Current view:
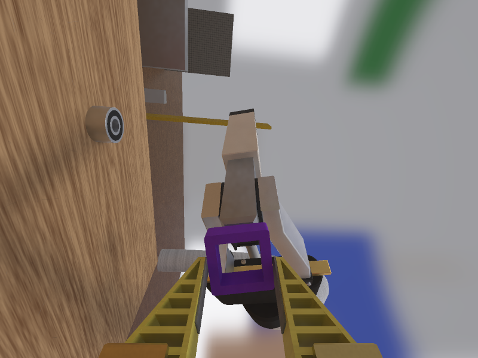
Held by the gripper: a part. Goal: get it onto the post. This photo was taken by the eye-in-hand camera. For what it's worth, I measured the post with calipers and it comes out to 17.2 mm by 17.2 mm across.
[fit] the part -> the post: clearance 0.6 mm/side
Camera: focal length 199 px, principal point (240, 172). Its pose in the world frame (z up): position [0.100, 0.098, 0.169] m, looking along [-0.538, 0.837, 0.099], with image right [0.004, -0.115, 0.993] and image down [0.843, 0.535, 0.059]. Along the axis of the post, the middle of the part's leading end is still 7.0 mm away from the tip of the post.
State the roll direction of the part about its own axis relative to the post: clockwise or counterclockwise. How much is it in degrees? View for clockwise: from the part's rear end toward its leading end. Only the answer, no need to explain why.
clockwise, 3°
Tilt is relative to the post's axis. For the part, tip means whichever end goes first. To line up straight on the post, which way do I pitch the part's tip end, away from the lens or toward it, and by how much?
Toward the lens, 28°
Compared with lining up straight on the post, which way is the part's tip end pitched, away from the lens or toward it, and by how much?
Away from the lens, 28°
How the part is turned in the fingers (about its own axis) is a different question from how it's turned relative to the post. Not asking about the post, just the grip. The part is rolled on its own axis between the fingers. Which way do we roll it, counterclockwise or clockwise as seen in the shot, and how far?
Clockwise, 6°
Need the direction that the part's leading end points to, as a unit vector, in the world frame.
[-0.64, 0.76, 0.09]
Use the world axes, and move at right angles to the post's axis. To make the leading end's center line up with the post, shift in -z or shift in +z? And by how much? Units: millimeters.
-z, 0.2 mm
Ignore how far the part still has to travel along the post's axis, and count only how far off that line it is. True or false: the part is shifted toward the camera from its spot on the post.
False
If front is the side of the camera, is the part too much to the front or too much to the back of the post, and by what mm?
Too much to the back, 5.0 mm.
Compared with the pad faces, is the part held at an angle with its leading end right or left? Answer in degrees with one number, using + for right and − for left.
0
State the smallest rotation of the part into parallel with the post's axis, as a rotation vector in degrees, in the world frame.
[1, -2, 27]
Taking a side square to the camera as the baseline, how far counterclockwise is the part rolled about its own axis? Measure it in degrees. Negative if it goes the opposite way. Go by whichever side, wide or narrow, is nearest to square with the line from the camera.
6
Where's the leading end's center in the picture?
(239, 252)
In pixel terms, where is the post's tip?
(240, 232)
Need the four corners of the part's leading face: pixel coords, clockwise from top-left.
(207, 227), (266, 221), (271, 276), (214, 282)
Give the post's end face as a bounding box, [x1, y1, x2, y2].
[224, 221, 256, 242]
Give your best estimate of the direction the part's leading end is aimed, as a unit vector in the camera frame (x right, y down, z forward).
[0.00, -0.13, 0.99]
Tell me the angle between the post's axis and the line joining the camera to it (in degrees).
52°
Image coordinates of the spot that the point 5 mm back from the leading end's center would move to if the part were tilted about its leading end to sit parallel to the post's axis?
(239, 262)
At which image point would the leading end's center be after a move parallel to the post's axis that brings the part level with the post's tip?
(240, 239)
